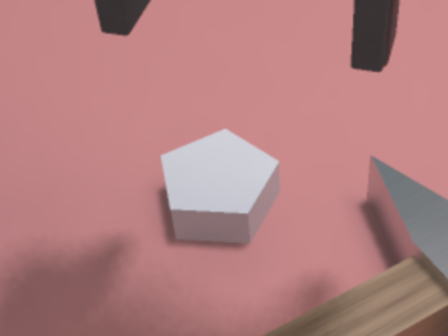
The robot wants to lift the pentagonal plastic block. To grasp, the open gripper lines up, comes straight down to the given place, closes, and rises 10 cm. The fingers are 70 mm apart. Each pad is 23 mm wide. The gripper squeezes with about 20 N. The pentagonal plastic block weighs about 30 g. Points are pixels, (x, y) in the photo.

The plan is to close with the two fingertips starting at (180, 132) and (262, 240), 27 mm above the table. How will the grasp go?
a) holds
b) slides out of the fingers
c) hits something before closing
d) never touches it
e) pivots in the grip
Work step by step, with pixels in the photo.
Way in: clear.
Between the pads: nothing. They close 8 mm short of it.
Answer: d
